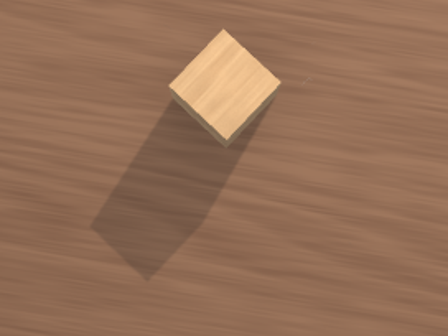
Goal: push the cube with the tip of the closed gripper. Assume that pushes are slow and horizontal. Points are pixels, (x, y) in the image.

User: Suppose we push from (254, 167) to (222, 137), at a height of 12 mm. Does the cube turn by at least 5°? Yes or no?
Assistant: Yes
